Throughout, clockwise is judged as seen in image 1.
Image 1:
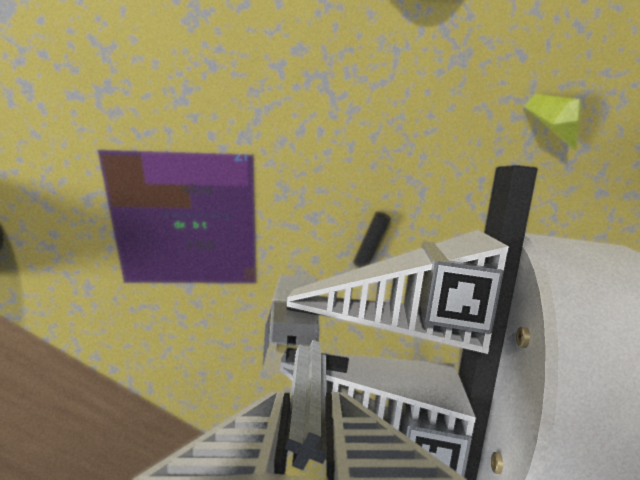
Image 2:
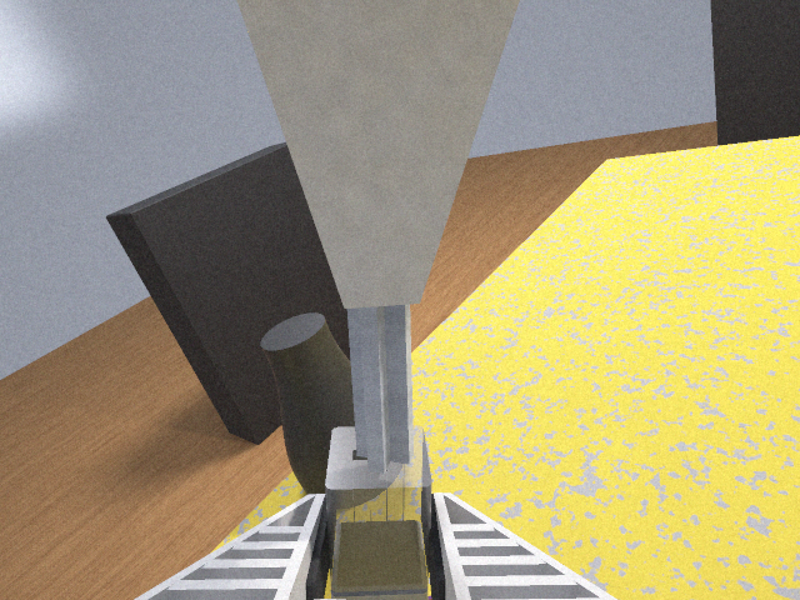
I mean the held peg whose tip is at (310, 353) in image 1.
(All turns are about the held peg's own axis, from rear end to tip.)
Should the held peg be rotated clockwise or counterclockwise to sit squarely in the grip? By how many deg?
Counterclockwise, 24°
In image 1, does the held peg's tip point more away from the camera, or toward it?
Away
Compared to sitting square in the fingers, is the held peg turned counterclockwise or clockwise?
Clockwise
